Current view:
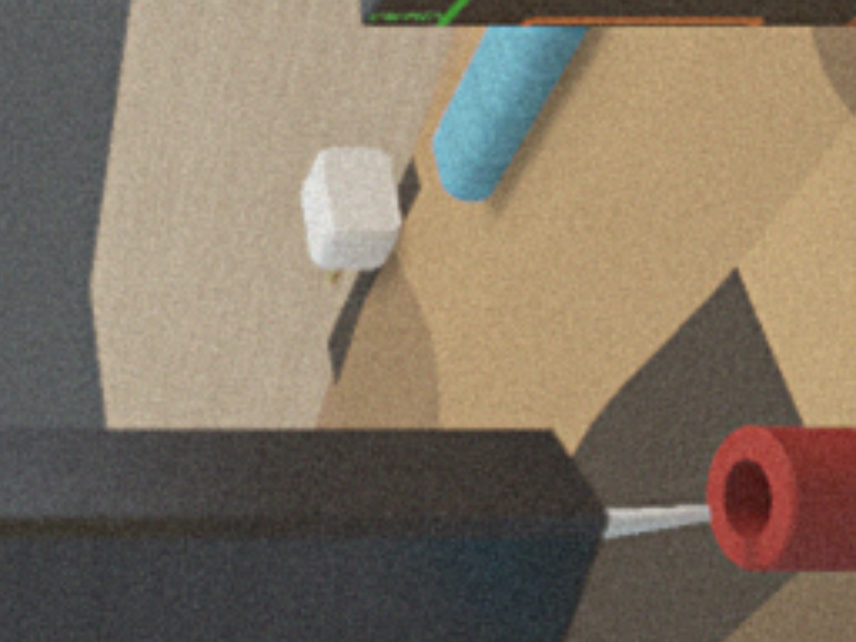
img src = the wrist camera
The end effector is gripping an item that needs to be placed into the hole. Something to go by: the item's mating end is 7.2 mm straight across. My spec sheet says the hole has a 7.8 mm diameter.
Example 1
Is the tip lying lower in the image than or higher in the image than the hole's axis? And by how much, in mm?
lower, 1.4 mm
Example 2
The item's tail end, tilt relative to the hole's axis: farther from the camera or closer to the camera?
farther
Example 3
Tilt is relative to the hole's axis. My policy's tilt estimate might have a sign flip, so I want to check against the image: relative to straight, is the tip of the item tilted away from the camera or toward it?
The tip is tilted toward the camera.
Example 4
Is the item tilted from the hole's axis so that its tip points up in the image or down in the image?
up
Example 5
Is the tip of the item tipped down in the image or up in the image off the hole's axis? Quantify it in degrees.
up, 6°
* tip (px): (706, 513)
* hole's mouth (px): (746, 498)
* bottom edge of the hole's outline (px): (748, 539)
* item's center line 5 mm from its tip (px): (653, 519)
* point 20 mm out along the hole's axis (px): (538, 498)
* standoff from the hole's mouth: 3.9 mm
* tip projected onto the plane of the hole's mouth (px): (747, 513)
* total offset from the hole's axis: 1.4 mm
